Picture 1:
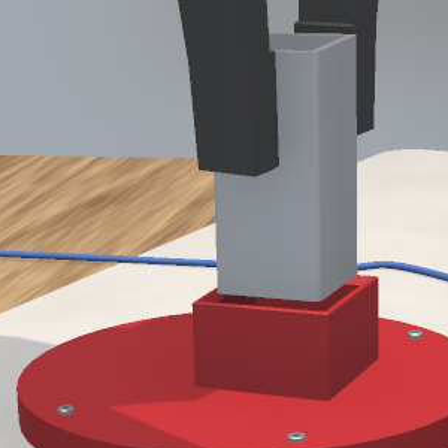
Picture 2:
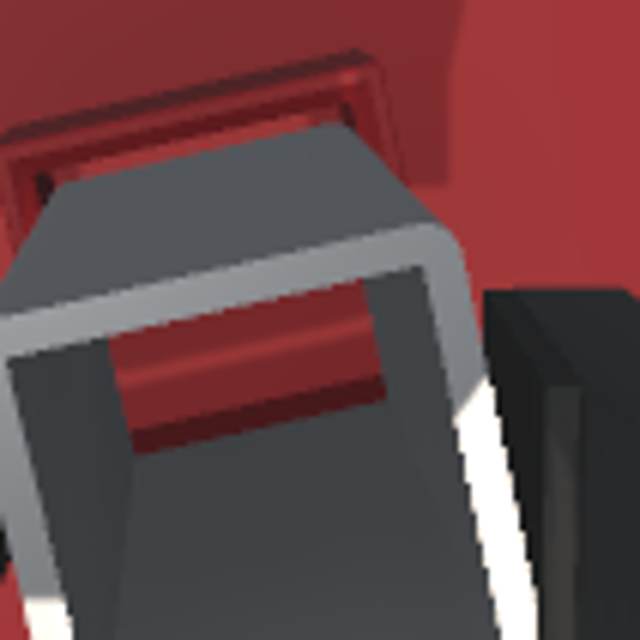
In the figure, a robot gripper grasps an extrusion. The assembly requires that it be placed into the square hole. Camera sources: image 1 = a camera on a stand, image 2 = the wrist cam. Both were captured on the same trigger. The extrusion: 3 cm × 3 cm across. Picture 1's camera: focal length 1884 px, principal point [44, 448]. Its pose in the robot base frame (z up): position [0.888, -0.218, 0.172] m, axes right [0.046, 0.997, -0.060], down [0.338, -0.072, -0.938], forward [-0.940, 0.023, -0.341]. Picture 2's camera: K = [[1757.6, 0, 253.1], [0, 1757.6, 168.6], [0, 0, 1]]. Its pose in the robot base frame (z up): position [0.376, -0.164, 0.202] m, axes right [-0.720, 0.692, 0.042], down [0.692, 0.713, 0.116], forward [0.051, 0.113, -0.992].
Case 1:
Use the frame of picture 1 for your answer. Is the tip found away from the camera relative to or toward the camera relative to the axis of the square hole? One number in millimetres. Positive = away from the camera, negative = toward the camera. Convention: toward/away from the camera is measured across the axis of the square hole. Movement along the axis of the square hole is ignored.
0.2
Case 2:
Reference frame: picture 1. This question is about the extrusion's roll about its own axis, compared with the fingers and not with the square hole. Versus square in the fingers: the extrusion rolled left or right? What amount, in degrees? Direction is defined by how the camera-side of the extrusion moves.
Right, 13°
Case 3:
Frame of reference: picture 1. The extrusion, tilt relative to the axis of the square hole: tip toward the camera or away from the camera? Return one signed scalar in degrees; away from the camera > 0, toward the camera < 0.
0
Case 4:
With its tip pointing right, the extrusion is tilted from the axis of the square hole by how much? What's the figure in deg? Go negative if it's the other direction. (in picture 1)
0
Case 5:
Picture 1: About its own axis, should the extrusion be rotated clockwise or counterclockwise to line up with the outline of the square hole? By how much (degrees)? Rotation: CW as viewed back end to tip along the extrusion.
0°
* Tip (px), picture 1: [287, 283]
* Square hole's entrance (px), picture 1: [286, 288]
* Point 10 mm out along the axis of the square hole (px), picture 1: [285, 253]
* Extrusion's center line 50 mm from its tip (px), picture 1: [284, 98]
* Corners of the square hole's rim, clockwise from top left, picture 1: [209, 299], [255, 270], [362, 278], [320, 309]
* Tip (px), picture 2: [233, 303]
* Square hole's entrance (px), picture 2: [228, 298]
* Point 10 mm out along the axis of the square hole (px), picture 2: [231, 319]
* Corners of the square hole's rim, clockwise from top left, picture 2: [31, 176], [353, 104], [420, 417], [106, 489]
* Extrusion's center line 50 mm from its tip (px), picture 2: [251, 446]
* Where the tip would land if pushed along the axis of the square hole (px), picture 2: [233, 300]
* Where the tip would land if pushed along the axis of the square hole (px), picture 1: [288, 288]
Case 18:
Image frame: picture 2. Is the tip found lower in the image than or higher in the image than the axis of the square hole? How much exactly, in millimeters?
Lower, 0.2 mm
